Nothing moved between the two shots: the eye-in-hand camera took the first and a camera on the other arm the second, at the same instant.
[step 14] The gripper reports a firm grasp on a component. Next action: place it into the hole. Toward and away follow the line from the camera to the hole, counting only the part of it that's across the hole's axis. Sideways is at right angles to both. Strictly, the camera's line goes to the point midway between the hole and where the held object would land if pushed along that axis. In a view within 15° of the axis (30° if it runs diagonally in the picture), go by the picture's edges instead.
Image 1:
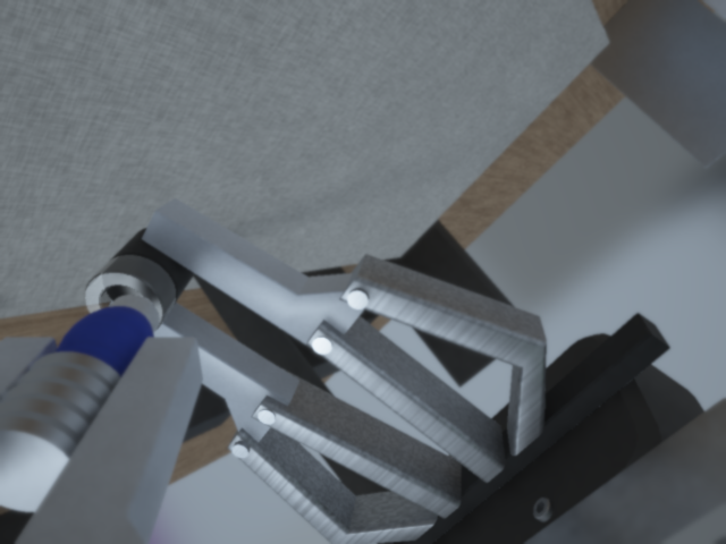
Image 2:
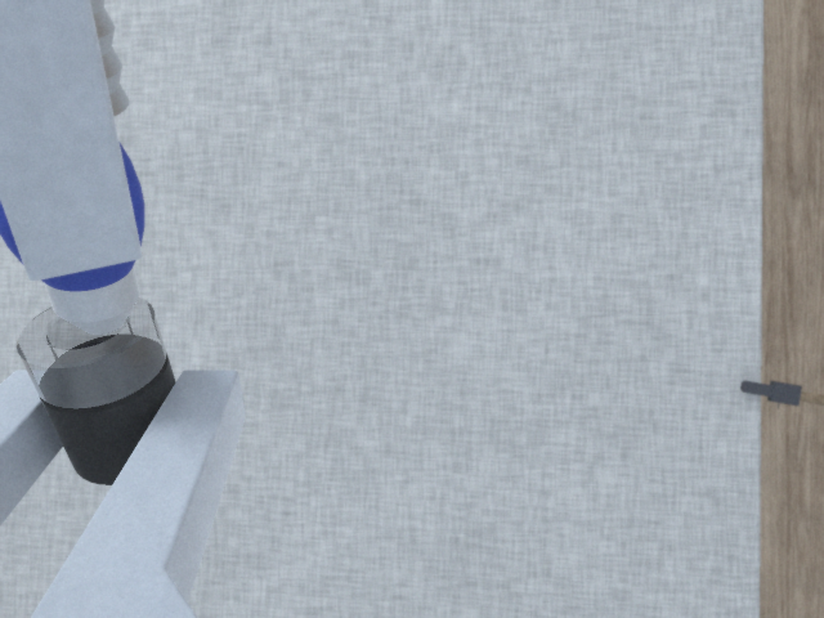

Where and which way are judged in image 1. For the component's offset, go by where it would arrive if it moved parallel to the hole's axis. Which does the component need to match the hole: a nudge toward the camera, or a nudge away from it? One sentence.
It needs a nudge away from the camera.

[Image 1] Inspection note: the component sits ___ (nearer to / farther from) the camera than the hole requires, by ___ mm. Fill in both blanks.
Nearer to, 5.2 mm

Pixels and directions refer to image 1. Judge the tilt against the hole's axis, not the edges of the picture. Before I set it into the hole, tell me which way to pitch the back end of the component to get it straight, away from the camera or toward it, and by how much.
Away from the camera by 5°

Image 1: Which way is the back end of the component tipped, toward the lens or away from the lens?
Toward the lens

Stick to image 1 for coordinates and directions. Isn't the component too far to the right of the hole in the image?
Yes
